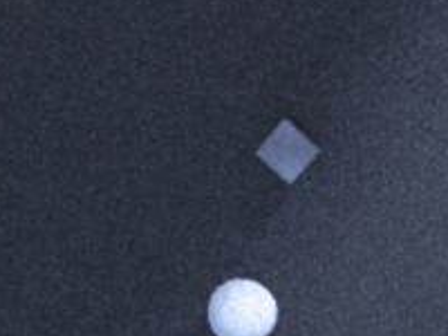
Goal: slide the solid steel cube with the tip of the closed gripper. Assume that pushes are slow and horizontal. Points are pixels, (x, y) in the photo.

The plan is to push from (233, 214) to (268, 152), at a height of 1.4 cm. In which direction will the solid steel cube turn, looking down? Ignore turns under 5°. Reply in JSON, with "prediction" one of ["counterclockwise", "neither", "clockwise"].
{"prediction": "clockwise"}
